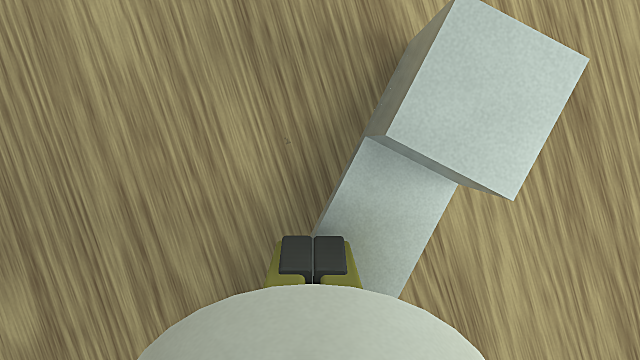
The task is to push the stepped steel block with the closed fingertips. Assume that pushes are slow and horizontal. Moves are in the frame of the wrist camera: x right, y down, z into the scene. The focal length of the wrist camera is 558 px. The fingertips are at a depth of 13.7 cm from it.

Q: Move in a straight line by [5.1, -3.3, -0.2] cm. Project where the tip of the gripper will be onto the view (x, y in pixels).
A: [521, 147]

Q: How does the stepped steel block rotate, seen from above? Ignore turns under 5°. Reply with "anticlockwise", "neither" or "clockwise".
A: anticlockwise
